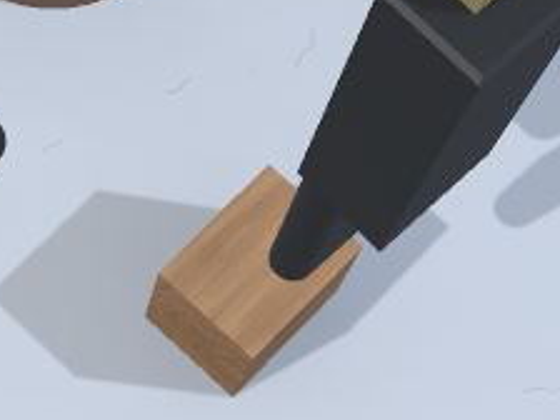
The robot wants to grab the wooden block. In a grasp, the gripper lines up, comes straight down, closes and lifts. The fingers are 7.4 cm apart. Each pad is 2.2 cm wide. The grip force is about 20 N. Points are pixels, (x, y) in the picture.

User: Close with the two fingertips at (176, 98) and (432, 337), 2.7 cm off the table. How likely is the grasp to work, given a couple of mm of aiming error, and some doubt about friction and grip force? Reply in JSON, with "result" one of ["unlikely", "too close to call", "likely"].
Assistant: {"result": "too close to call"}
